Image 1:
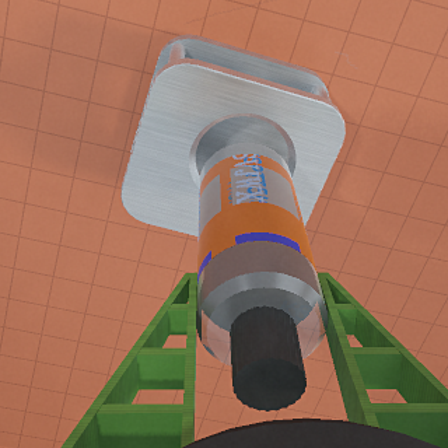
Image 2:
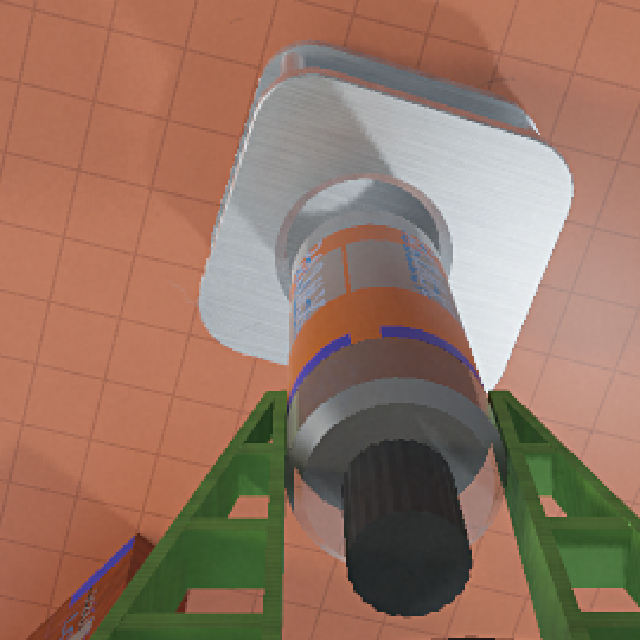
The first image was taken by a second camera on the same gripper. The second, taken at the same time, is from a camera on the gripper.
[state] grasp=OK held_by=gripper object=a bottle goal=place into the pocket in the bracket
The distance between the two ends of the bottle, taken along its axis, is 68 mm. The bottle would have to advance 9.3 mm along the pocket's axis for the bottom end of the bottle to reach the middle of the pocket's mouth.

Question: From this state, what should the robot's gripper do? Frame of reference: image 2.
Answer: It's lined up and straight, so slide it straight in.

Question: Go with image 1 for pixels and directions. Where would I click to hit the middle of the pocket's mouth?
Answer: (242, 161)

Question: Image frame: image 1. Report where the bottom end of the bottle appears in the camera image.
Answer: (244, 179)

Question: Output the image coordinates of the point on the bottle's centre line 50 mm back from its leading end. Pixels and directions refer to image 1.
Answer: (260, 307)

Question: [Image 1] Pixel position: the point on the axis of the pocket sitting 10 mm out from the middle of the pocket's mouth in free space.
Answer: (244, 179)

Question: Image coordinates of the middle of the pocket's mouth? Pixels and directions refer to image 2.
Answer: (363, 256)

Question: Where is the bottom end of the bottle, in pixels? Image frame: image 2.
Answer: (366, 276)

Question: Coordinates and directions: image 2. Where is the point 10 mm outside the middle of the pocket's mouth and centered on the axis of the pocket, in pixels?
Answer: (367, 281)

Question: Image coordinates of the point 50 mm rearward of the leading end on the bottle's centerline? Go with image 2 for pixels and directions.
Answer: (393, 454)

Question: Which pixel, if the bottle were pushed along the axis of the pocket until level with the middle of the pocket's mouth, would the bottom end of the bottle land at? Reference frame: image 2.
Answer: (363, 254)

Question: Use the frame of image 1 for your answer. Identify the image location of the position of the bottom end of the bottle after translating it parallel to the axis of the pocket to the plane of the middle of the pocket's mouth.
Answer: (242, 163)
